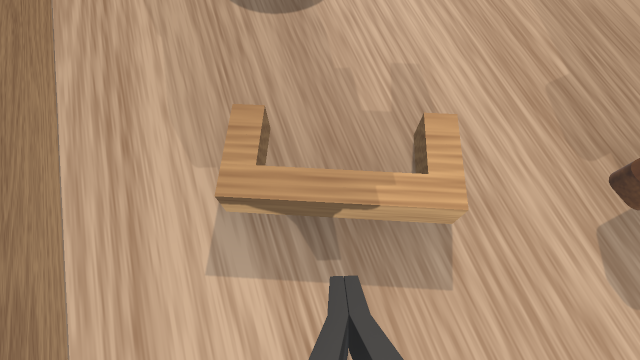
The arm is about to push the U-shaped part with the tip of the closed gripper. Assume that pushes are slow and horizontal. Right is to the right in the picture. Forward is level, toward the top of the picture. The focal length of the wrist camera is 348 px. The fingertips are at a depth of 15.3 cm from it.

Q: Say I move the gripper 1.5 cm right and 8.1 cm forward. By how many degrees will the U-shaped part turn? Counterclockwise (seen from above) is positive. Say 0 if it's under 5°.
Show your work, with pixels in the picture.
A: The push goes from (343, 293) to (368, 134).
In the picture, it goes mostly up.
The center of mass is at (340, 176). Projected to the push's height, it's at (341, 171).
The push's line passes right of the center of mass.
Pushing up, right of the center of mass, turns it counterclockwise.
Answer: 30
